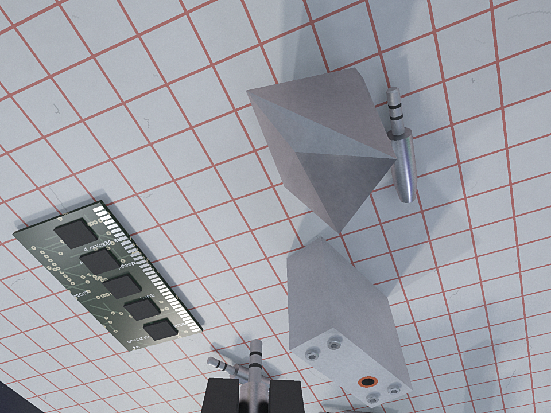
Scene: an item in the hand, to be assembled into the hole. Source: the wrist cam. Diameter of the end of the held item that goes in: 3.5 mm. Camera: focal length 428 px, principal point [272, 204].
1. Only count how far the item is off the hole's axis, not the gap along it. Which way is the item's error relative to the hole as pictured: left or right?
Left
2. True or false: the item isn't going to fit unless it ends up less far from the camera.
False
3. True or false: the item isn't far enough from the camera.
True
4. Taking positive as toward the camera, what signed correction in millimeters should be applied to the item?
-25.5 mm
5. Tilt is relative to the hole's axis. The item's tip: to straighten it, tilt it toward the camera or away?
Away, by 3°.
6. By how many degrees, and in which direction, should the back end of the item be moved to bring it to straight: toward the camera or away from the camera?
3°, toward the camera
